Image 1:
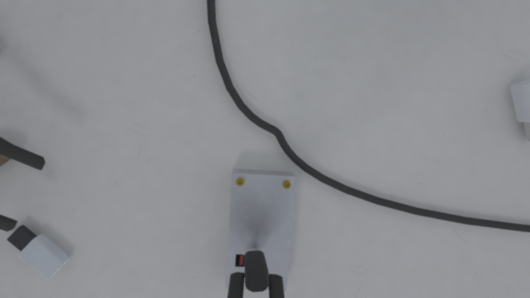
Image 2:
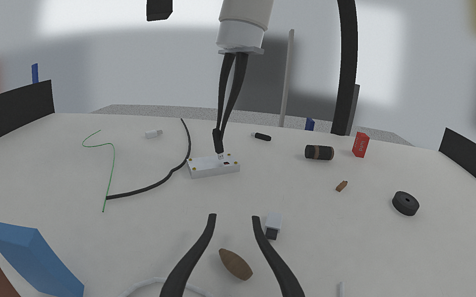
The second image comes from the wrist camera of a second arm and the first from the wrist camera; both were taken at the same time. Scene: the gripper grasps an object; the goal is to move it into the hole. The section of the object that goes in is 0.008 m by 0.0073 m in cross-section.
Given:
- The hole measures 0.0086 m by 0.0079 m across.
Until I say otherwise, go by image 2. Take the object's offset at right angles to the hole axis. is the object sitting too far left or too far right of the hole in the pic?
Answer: too far left

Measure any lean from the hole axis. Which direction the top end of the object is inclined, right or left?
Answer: It is inclined to the left.

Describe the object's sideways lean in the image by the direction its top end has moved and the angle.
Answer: Left, 10°

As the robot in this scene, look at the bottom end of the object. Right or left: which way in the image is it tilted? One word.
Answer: right

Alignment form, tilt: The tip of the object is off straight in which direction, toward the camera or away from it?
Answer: The tip is off straight by 3° away from the camera.

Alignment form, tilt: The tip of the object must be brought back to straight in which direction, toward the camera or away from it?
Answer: The tip must be brought back 3° toward the camera.

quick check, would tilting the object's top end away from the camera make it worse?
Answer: no

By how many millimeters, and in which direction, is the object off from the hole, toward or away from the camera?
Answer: 4 mm away from the camera

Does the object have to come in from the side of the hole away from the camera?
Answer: Yes
